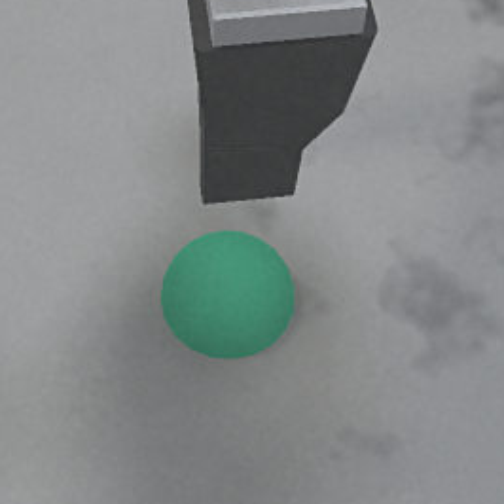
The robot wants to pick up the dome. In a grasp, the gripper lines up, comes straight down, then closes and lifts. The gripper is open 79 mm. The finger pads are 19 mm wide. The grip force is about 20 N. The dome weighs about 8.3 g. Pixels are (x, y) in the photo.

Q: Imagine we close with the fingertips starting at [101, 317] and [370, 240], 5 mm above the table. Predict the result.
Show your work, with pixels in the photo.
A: Way in: clear.
The fingers overlap it by 14 mm from their tips.
Width at the pads: 36 mm
Once gripped, the pads press on it about 15° from head-on.
Weight: about 8.3 g
Center of mass: [228, 285], 2 mm horizontally from the middle of where it's gripped
The pads can hold that.
Answer: It's held firmly, and lifts cleanly.
